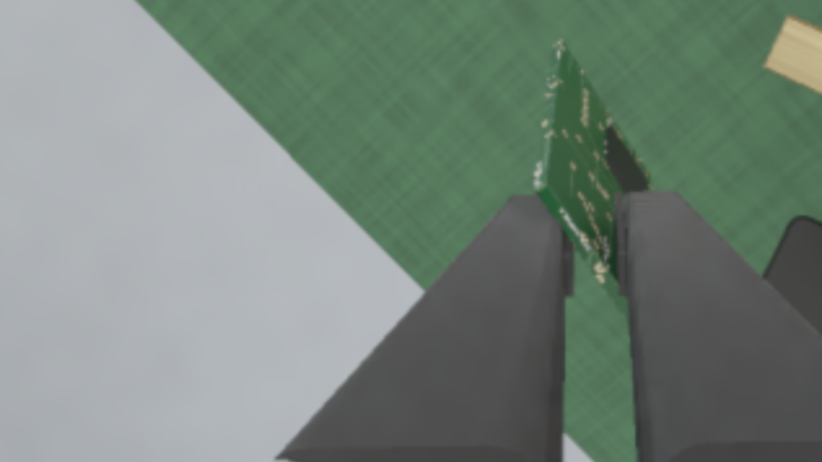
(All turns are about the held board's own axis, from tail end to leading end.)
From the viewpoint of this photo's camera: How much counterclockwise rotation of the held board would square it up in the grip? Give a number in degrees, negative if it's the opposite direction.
-31
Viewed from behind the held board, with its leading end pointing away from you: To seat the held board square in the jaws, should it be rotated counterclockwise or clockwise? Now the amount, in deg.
Clockwise, 31 deg
